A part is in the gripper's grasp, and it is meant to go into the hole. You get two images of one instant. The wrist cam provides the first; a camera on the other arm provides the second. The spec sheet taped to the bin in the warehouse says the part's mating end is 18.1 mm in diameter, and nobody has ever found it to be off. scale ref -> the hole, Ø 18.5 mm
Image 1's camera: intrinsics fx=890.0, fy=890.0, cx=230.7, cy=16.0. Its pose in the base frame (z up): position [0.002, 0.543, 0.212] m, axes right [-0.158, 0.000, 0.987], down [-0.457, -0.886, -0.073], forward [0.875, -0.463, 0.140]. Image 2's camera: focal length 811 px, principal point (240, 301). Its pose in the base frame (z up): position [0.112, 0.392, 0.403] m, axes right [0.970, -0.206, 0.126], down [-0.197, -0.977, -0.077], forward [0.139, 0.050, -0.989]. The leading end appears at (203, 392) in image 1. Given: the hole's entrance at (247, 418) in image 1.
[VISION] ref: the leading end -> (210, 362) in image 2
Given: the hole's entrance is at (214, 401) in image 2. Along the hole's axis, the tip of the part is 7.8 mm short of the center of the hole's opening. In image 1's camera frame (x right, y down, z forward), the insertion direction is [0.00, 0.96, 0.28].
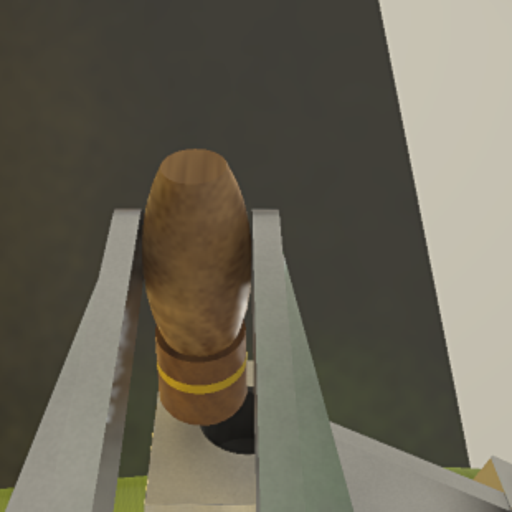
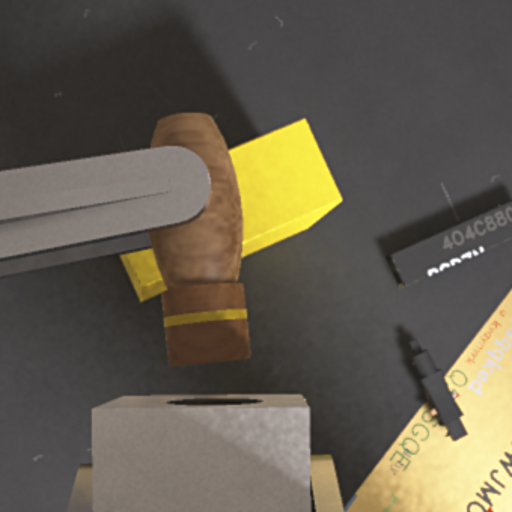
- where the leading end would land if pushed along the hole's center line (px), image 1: (203, 423)
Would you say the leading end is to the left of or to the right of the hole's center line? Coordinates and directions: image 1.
left
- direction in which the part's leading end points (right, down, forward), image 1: [0.02, 0.93, 0.37]
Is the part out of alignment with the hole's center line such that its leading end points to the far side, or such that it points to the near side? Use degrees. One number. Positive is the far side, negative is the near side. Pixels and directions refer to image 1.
+5
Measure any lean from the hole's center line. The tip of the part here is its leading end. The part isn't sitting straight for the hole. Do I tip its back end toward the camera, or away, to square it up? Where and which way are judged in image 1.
Away
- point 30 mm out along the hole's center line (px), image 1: (248, 294)
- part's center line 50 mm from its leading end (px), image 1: (194, 184)
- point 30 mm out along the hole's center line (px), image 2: (213, 256)
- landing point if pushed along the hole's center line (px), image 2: (210, 398)
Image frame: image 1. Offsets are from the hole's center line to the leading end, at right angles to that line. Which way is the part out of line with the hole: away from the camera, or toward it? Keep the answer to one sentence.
It is out of line toward the camera.
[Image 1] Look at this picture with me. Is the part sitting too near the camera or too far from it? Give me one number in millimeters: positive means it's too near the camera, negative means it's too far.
+1.4 mm
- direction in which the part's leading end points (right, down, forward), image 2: [0.11, 0.99, -0.07]
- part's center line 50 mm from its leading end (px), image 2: (186, 138)
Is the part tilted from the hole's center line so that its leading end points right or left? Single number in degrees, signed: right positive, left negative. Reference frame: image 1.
+1
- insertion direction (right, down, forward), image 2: [0.01, 1.00, -0.04]
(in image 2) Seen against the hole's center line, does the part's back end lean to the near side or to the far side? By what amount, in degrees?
far side, 2 degrees
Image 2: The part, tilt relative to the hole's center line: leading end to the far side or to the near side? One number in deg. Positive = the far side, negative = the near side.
-2
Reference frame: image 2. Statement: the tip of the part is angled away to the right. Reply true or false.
true
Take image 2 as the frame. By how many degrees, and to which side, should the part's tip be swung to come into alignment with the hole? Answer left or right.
5 degrees, left
